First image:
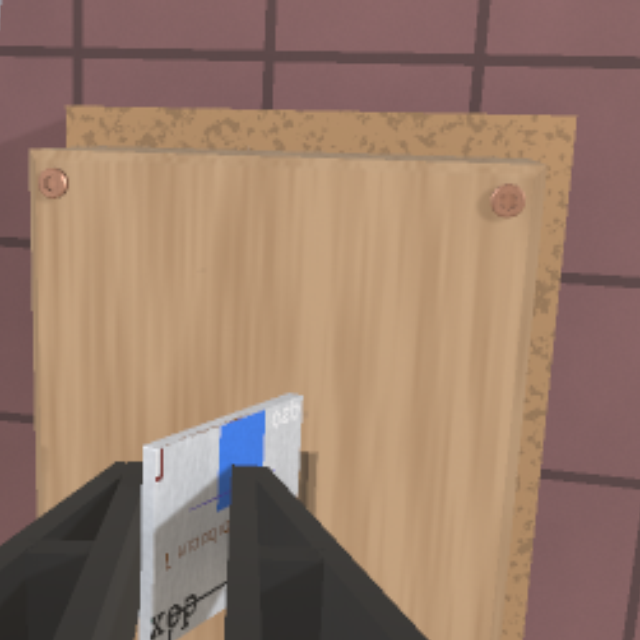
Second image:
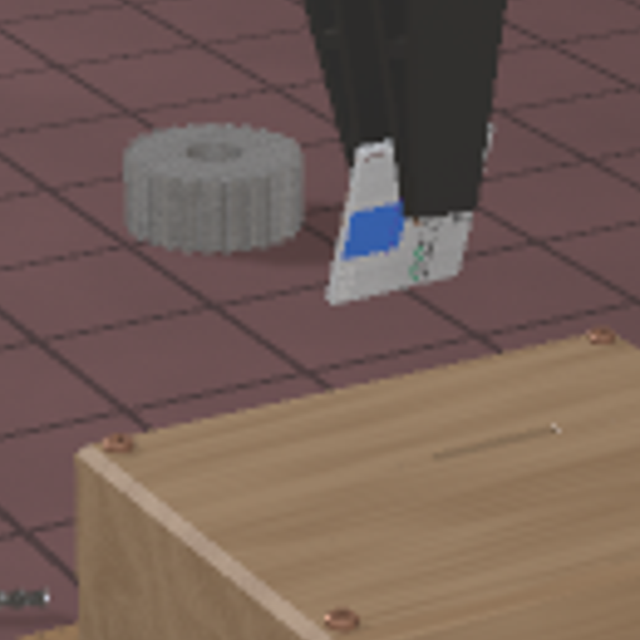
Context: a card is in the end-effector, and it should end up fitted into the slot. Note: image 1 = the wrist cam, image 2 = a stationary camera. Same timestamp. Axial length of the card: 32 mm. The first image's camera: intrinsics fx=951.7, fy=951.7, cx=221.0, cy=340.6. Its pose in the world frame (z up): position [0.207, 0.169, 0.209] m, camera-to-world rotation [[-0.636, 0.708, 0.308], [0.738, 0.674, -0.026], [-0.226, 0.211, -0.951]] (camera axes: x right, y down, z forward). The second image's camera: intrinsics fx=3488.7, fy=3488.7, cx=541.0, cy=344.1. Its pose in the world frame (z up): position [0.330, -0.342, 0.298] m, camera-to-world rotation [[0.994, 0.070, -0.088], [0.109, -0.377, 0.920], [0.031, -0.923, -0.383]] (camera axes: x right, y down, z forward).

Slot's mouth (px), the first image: (305, 521)
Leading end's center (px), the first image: (292, 478)
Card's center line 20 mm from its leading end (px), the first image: (209, 520)
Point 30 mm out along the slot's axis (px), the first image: (275, 602)
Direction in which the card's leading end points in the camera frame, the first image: [0.56, -0.14, 0.82]
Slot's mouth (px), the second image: (494, 442)
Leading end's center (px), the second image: (392, 286)
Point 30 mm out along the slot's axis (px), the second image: (499, 278)
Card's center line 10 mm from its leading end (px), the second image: (402, 241)
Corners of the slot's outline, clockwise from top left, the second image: (428, 453), (551, 424), (560, 431), (437, 460)
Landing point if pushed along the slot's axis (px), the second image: (389, 461)
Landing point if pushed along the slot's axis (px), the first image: (321, 413)
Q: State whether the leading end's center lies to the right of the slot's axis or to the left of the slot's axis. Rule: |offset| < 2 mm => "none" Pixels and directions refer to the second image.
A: Left
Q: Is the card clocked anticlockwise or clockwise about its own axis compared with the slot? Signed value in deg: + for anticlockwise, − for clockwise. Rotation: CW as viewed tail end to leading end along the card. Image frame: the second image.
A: 0
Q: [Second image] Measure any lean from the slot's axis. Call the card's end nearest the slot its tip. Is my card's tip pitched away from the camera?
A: Yes.
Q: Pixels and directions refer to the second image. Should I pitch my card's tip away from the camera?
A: No.
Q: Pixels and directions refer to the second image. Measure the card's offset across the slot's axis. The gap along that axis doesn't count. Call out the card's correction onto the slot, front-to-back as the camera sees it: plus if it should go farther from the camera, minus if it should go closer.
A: +8.9 mm
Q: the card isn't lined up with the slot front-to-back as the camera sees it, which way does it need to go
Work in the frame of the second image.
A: back, away from the camera
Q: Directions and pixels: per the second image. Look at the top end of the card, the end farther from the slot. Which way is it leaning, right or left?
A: Right
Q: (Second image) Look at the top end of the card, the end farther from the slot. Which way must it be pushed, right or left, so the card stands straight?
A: Left
